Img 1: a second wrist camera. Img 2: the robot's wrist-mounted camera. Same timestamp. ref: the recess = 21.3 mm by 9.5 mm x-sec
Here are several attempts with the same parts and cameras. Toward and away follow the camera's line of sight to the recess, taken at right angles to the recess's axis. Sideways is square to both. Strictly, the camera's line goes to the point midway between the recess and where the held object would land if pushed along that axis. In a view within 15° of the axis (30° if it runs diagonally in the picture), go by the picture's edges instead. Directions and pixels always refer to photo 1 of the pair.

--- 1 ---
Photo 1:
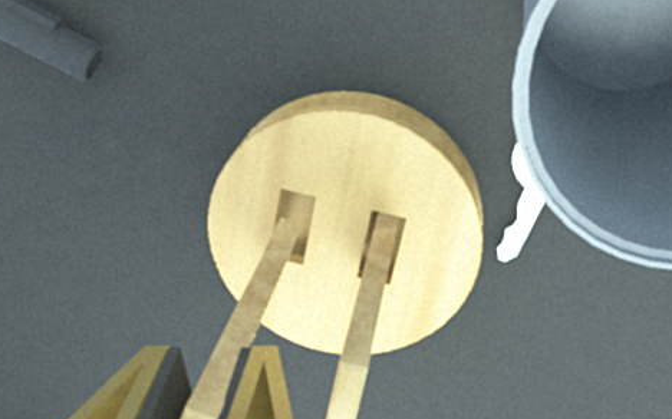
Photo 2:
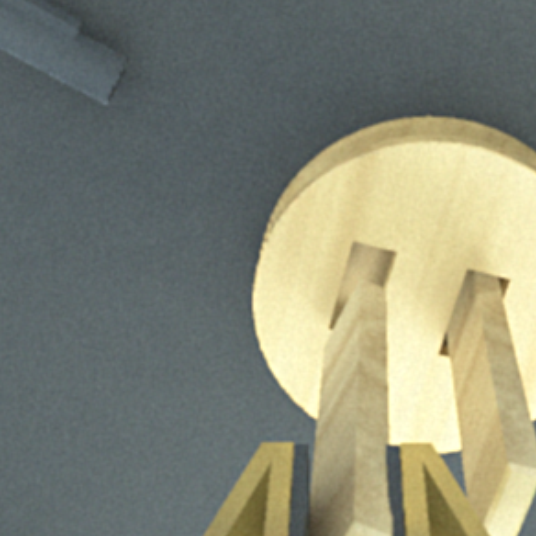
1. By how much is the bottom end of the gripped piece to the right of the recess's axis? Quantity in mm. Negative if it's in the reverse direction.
-0.5
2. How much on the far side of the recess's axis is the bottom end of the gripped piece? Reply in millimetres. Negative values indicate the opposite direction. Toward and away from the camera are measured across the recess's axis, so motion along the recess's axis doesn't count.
2.3
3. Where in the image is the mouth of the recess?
(292, 227)

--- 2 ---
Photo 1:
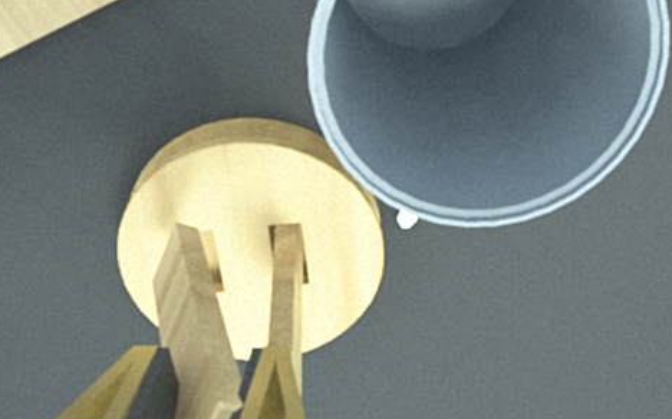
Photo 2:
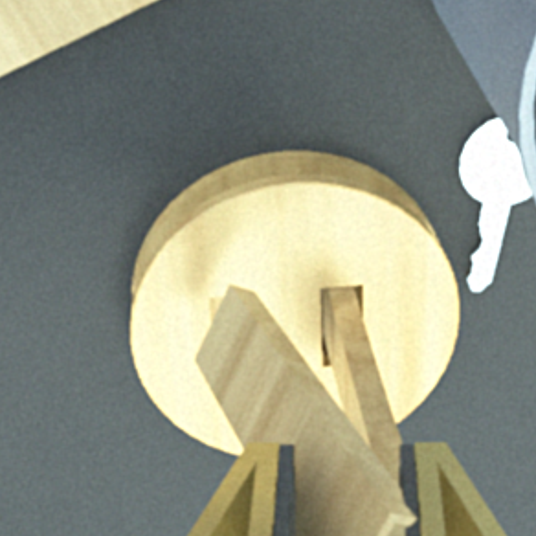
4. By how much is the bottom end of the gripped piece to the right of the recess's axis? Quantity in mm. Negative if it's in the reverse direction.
-7.5
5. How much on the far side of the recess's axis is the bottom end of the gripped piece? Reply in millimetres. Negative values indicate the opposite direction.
-13.4
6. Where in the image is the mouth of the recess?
(202, 263)
